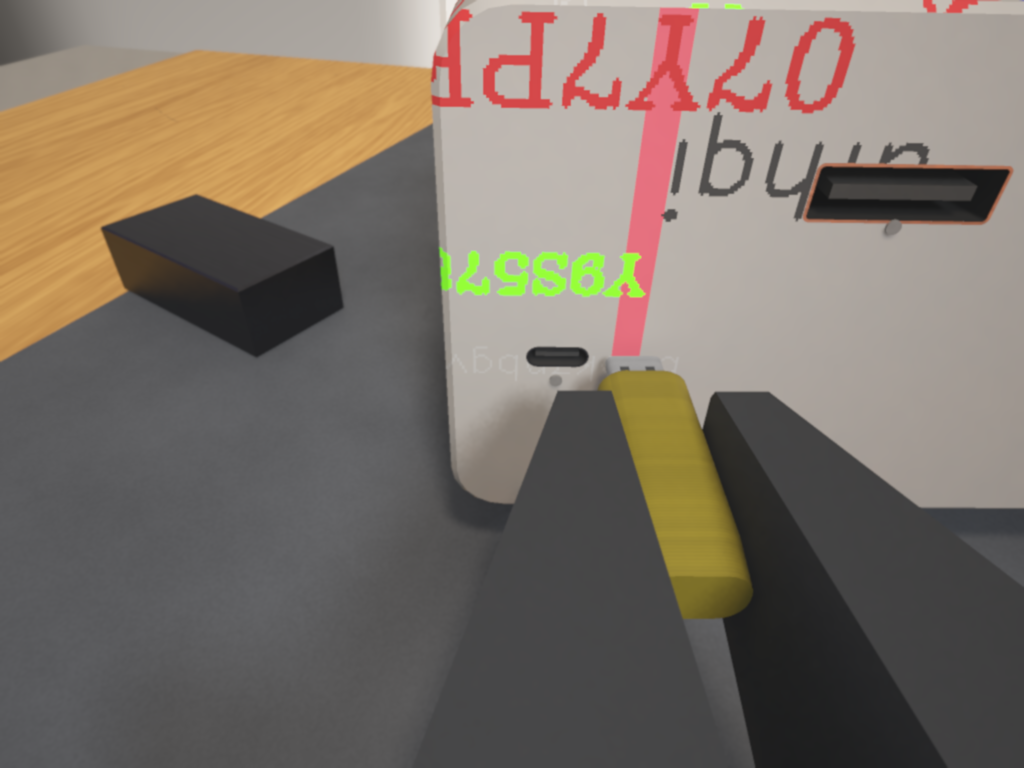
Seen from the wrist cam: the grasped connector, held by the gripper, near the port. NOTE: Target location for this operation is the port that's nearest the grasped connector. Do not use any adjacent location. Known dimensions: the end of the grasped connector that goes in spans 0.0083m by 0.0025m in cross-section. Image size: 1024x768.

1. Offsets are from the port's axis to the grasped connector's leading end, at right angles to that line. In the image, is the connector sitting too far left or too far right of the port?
Right

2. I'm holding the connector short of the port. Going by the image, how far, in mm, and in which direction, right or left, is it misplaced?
11 mm, right

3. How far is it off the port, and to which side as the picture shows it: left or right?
11 mm to the right
